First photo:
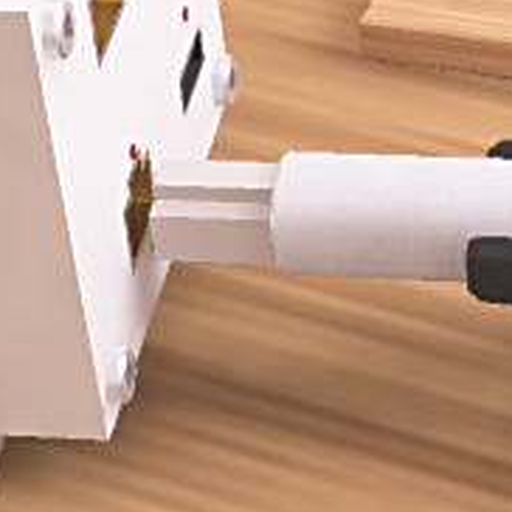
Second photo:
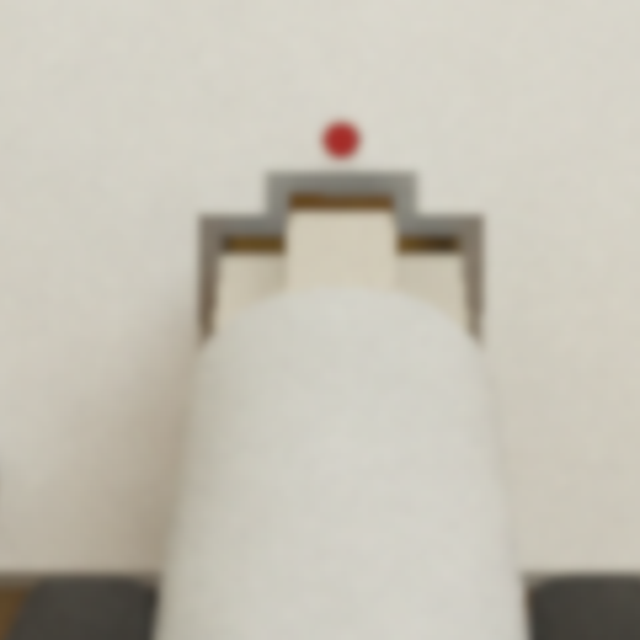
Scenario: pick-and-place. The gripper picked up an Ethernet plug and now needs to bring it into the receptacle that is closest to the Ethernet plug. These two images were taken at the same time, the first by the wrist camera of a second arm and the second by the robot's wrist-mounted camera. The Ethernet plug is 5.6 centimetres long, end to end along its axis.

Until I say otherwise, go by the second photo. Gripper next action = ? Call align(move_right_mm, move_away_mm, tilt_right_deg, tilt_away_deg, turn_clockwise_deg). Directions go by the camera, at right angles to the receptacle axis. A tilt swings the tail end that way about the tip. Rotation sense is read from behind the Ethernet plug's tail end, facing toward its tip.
align(0.0, 0.1, 0, 0, 0)
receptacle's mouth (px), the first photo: (140, 209)
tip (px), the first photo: (161, 209)
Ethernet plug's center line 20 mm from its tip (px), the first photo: (323, 215)
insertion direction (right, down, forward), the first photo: [-0.99, -0.05, 0.13]
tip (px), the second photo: (341, 317)
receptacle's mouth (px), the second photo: (341, 301)
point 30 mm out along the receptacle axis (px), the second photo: (340, 538)
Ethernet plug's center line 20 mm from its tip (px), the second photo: (341, 470)
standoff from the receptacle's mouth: 2.6 mm
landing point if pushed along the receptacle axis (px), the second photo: (341, 299)
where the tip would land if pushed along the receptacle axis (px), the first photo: (140, 208)
